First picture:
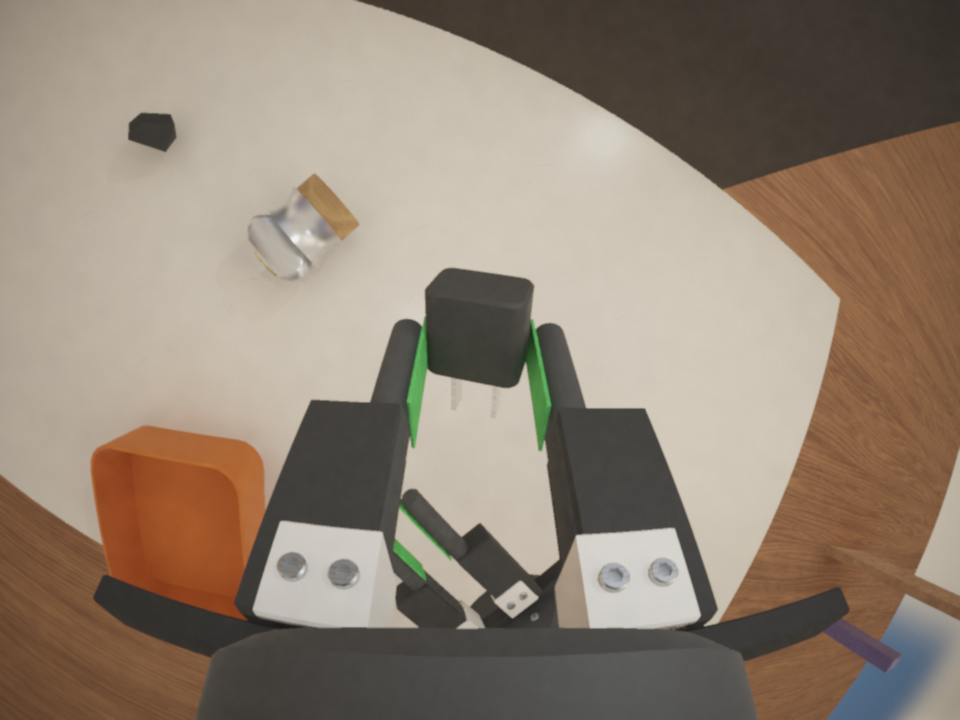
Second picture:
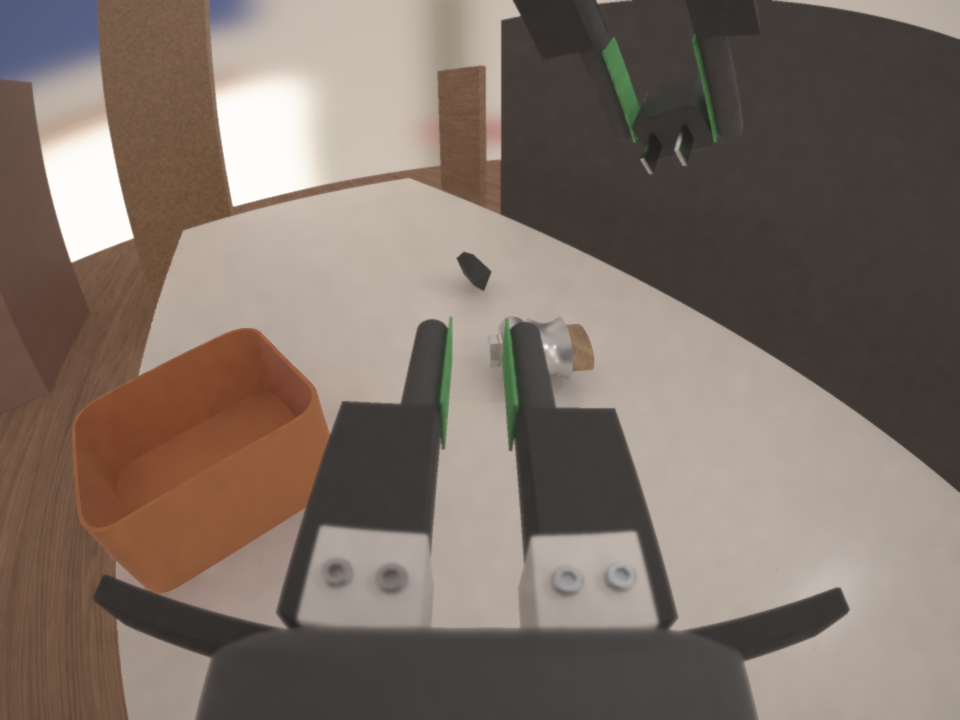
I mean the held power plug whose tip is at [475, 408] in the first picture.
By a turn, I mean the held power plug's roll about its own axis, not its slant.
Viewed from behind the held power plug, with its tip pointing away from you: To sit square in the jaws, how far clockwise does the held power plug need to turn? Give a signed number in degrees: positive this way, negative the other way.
-15
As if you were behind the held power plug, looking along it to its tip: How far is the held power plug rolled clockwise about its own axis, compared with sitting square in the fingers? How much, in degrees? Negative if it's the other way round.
+15
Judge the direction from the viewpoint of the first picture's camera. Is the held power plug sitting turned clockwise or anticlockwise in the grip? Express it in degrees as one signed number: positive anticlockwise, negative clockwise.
-15
